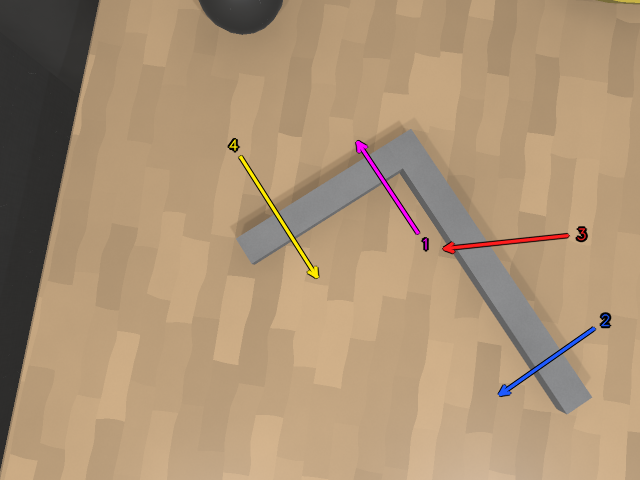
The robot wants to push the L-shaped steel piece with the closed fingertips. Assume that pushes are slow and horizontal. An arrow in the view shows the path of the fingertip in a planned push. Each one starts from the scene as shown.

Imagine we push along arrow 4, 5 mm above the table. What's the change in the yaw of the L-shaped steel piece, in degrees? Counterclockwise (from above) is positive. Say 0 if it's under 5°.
23

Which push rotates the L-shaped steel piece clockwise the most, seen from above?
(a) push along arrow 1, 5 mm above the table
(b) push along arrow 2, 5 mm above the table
(b)
